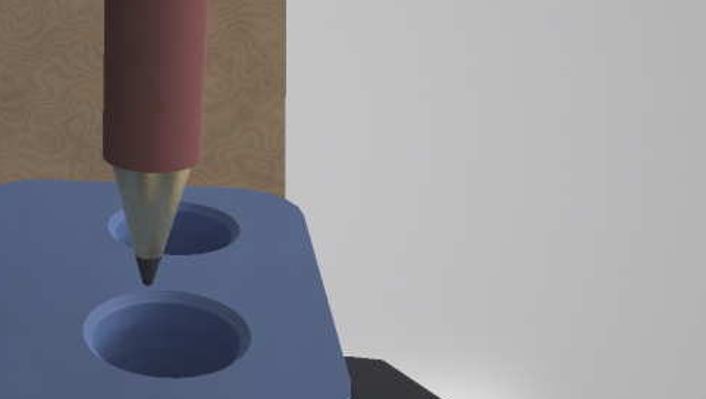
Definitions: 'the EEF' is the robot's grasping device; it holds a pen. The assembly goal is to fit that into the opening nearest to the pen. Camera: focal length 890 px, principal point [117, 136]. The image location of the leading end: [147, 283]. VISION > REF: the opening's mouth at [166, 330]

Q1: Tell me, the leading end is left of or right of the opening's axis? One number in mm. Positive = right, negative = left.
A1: -1.8
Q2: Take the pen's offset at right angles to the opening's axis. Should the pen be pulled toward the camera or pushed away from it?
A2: pulled
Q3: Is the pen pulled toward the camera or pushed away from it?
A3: pushed
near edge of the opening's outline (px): [166, 372]
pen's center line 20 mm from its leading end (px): [154, 57]
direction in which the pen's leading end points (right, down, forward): [-0.02, 0.95, 0.31]
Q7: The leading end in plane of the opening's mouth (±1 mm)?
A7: no
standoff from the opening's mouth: 4.0 mm
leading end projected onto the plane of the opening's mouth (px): [146, 324]
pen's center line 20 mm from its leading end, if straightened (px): [154, 57]
